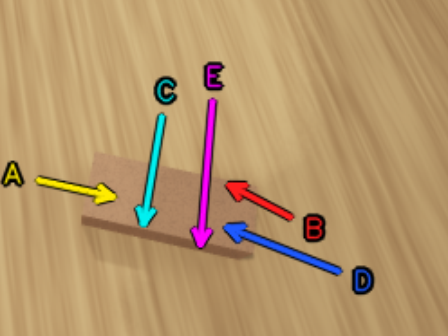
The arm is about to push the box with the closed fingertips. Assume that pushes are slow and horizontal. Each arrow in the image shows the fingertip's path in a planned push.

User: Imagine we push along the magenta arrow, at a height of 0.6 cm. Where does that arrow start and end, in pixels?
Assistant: From (212, 101) to (200, 244)

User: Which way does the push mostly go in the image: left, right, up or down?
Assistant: down

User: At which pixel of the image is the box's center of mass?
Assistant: (166, 205)

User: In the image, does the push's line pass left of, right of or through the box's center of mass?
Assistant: Right of it

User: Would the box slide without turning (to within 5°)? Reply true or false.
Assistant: false
